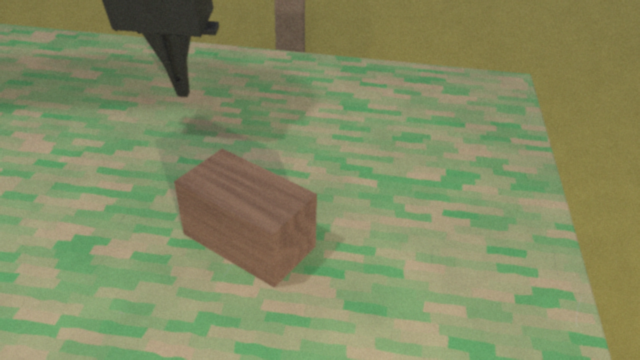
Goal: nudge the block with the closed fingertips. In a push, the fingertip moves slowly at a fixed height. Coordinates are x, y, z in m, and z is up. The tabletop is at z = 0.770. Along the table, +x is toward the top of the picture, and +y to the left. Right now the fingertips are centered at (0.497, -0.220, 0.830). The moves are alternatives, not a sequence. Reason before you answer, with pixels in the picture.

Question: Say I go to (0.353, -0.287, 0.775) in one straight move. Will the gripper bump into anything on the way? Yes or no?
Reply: Path of the gripper's tip: (183, 94) to (239, 241)
Height above the table: 0.060 m to 0.005 m
After 0.093 m, a finger hits the block at (215, 152).
Answer: Yes

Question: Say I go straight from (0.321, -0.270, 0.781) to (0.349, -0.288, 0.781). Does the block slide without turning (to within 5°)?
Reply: Center of mass: (247, 215)
Path: (212, 264) to (239, 239)
The line of the push goes through the center of mass.
That leaves almost no lever to turn it.
Answer: Yes
